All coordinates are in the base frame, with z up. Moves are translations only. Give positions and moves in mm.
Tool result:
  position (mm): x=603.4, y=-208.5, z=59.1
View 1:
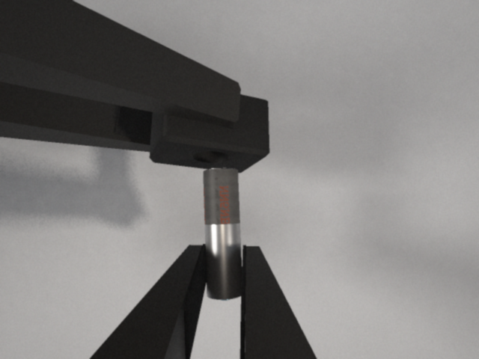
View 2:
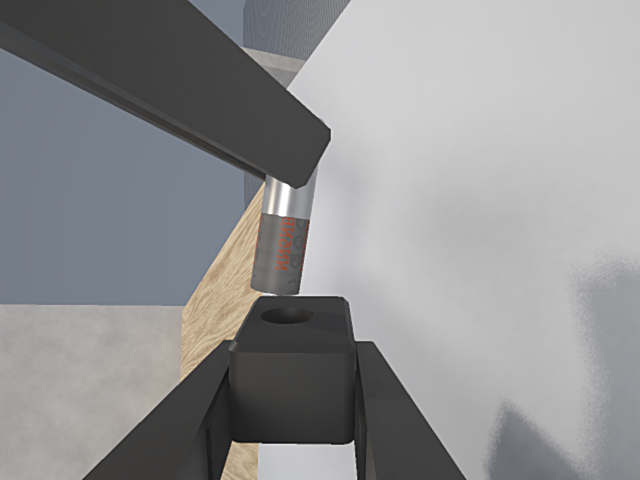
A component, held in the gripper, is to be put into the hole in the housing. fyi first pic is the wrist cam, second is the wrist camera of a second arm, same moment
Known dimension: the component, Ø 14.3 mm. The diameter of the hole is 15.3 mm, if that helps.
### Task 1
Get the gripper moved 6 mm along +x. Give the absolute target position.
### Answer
x=609.4, y=-208.5, z=59.1
